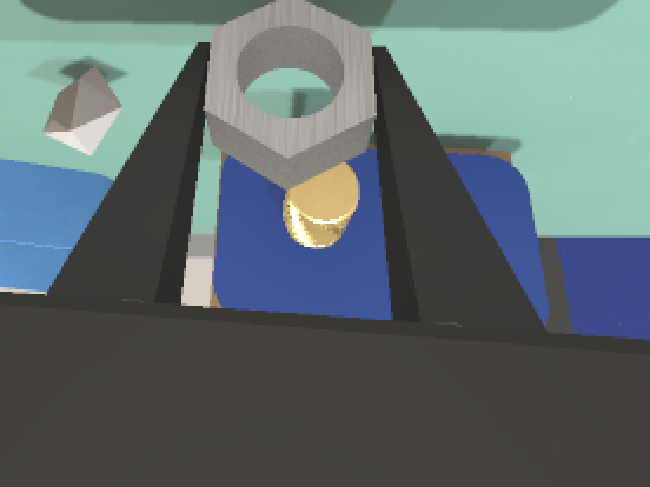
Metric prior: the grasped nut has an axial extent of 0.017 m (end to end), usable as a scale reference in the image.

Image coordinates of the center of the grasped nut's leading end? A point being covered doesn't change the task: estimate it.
[288, 109]
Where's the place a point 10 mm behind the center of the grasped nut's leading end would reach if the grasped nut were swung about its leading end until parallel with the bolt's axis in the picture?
[290, 89]
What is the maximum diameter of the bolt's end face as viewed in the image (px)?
69
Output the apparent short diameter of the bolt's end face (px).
64
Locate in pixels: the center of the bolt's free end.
[323, 186]
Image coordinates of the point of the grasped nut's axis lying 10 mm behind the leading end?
[289, 86]
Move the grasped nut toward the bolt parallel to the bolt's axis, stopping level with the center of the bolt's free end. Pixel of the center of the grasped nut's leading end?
[282, 166]
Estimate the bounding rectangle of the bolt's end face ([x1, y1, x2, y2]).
[289, 154, 357, 220]
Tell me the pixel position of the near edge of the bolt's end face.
[317, 219]
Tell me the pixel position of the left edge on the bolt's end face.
[290, 179]
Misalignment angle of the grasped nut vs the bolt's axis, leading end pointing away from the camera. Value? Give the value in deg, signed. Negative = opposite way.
-3
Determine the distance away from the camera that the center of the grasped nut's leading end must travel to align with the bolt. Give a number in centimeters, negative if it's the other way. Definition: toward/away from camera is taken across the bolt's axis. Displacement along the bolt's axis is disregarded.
-0.29
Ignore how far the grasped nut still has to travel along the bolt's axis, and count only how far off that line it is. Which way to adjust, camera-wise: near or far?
Near.
